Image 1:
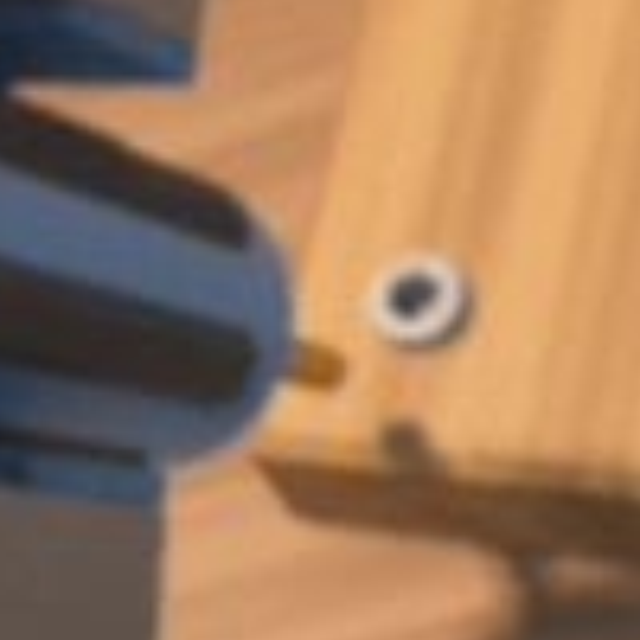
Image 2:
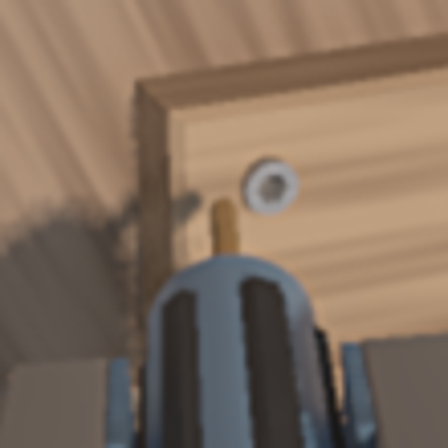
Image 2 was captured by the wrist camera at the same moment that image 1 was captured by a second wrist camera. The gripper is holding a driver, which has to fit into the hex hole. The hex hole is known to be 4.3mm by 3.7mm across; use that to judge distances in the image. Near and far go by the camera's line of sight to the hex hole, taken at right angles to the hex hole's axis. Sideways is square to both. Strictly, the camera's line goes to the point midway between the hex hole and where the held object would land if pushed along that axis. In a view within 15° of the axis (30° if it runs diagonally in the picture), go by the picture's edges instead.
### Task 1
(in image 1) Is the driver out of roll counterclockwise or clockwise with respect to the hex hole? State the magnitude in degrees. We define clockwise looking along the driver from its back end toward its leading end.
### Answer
Hard to tell from this view: probably between 17° clockwise and 19° counterclockwise. I'd look again from closer, or from another side.
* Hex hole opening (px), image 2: [272, 188]
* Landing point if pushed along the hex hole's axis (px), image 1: [356, 415]
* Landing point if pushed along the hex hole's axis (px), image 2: [200, 185]
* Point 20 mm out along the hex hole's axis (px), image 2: [337, 248]
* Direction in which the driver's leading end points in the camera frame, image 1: [0.44, 0.06, 0.89]
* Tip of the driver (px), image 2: [223, 208]

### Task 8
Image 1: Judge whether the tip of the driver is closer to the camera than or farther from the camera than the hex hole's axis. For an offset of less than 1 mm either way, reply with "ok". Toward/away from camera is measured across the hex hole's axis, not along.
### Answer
Closer

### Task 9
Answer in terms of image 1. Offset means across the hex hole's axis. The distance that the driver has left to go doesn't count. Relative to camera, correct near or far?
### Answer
Far
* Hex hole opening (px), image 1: [413, 296]
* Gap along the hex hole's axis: 8.0 mm
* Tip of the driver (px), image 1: [328, 369]

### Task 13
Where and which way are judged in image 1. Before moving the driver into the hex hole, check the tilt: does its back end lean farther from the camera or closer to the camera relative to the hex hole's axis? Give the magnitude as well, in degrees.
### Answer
Closer, 15°

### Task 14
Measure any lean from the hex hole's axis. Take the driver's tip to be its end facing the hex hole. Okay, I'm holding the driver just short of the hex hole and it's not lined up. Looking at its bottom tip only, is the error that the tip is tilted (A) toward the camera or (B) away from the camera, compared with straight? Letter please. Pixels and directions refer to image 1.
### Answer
B
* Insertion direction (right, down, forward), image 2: [-0.35, -0.47, 0.81]
